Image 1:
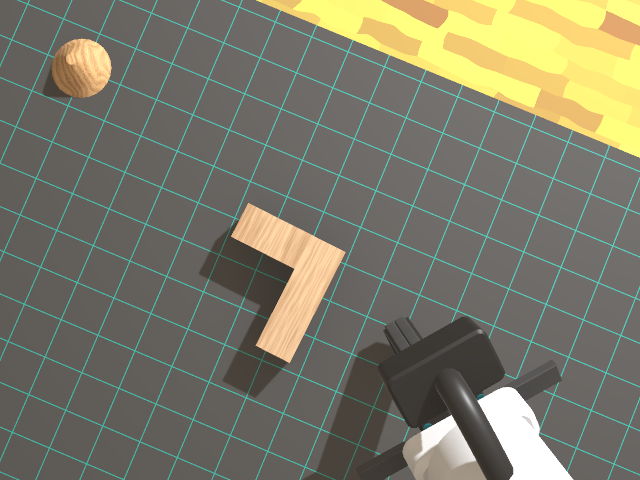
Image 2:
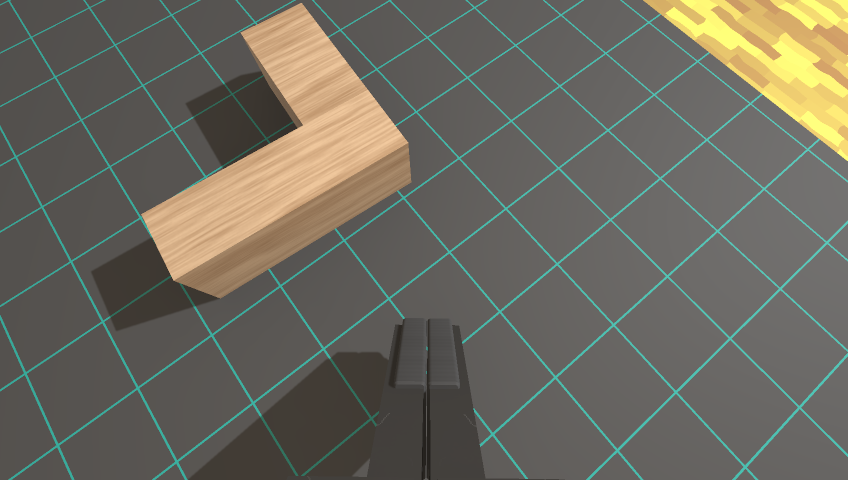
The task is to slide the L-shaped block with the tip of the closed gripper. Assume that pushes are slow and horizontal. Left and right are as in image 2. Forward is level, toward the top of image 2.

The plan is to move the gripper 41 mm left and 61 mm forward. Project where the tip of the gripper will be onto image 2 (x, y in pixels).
(310, 177)

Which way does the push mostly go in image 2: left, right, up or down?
up

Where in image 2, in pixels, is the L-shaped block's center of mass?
(300, 153)

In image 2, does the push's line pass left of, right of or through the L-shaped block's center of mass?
Through it

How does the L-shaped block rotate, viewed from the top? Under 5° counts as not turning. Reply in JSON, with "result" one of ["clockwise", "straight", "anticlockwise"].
{"result": "straight"}
